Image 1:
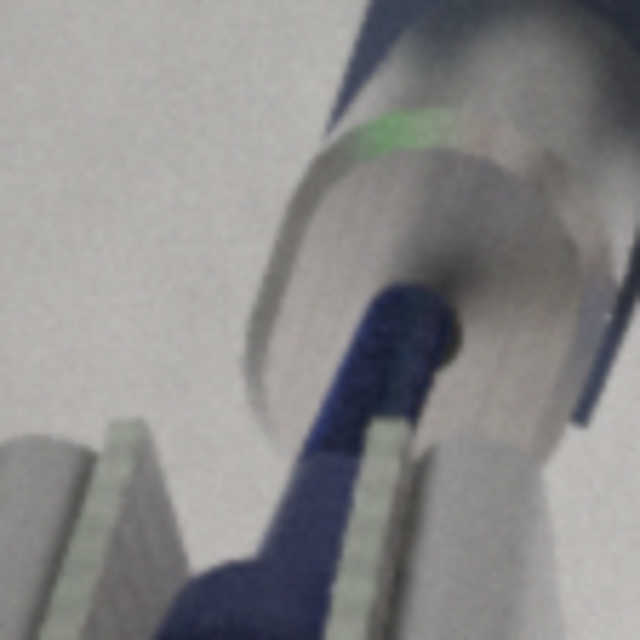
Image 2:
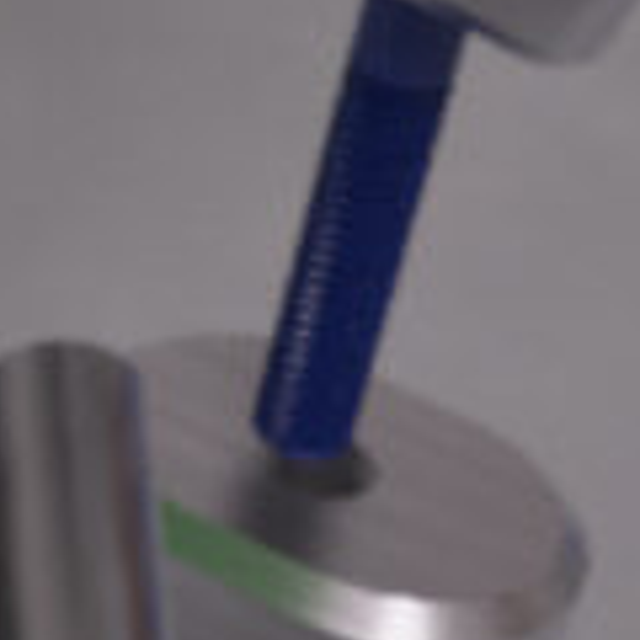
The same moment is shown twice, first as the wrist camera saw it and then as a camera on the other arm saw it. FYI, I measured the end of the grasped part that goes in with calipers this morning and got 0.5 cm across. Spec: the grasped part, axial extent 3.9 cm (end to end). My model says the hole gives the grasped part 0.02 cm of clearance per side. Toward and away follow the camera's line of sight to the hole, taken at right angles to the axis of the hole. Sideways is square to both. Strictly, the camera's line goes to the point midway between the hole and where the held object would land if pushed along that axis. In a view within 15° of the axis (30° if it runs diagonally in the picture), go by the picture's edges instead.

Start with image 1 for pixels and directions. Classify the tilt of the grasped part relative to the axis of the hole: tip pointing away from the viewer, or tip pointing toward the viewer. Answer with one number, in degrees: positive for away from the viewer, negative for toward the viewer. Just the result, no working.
-0.6
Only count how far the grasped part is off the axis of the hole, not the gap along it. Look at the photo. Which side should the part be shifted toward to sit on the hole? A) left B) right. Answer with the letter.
B
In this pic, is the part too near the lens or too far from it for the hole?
Too near
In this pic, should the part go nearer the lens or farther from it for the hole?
Farther
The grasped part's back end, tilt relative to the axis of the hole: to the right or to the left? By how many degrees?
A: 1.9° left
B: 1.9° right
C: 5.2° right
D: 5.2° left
B
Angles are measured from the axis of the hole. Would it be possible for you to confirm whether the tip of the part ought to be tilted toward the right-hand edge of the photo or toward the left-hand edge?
It ought to be tilted toward the right-hand edge.
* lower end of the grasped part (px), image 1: (409, 320)
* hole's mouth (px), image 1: (416, 332)
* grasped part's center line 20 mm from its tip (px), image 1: (338, 492)
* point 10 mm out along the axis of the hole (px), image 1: (379, 407)
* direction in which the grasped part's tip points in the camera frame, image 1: [0.00, -0.47, 0.88]
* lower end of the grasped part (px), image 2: (300, 431)
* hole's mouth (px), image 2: (322, 463)
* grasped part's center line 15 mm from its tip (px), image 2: (374, 165)
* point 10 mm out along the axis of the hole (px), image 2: (365, 293)
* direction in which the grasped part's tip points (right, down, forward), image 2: [-0.13, 0.80, 0.58]
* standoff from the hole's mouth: 2 mm
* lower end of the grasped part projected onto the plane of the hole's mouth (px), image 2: (294, 457)
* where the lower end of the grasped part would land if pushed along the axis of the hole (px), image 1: (414, 310)
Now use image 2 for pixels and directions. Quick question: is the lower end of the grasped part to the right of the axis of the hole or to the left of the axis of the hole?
left
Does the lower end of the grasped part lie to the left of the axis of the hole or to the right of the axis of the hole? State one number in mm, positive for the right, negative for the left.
-1
